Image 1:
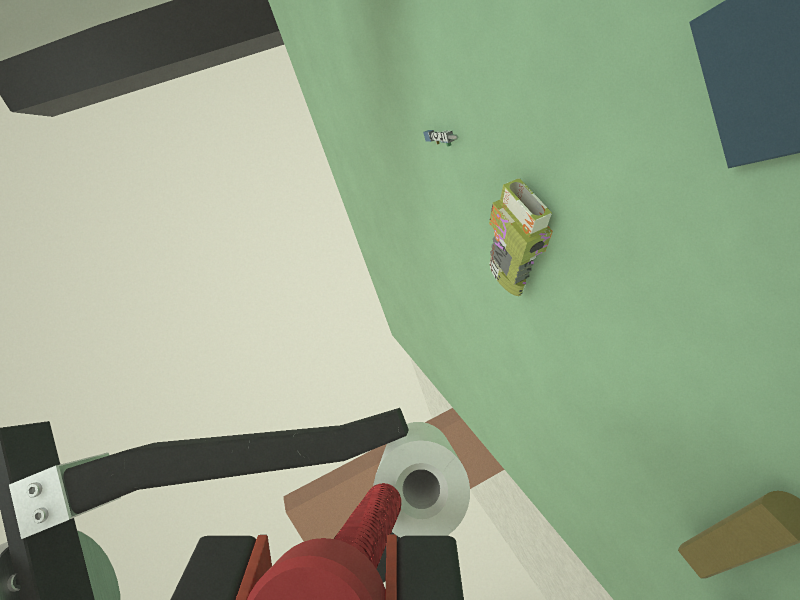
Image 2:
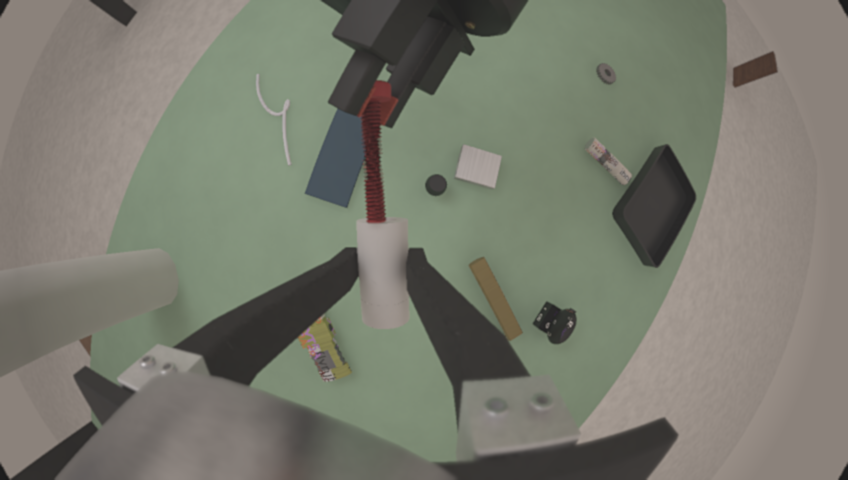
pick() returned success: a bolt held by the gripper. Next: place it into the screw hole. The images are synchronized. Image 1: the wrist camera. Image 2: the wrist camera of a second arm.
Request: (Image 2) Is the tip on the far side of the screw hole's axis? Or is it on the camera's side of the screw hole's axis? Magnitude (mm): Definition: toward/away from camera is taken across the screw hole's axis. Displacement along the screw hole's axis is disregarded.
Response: camera's side, 10 mm

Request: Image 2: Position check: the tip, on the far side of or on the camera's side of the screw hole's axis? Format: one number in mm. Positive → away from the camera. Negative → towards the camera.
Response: -10

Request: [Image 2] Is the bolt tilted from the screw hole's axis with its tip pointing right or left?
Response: right

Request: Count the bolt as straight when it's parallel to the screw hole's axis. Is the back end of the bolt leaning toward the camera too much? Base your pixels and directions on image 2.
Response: Yes

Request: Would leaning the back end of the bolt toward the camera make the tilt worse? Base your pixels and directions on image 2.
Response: Yes
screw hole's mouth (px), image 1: [421, 490]
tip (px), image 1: [384, 501]
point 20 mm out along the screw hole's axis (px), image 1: [423, 512]
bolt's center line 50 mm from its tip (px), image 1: [336, 586]
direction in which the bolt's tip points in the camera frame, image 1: [0.12, 0.17, 0.98]
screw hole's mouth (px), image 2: [382, 219]
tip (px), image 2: [376, 221]
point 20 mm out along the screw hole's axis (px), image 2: [381, 180]
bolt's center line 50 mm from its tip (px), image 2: [370, 114]
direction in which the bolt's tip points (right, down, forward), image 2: [0.03, 0.96, 0.28]
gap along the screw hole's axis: 1 mm
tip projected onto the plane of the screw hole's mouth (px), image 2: [376, 222]
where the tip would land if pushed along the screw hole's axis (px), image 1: [384, 501]

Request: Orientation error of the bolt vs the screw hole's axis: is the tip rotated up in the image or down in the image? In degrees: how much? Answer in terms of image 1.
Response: 0 deg
